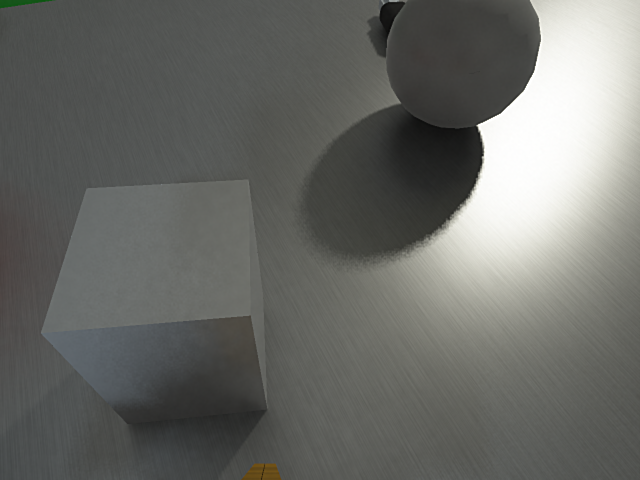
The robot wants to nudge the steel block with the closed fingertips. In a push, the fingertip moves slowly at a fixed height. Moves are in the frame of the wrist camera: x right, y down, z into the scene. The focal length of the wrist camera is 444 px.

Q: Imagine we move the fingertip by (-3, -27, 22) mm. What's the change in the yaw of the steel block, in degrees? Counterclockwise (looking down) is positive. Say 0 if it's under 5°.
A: 28
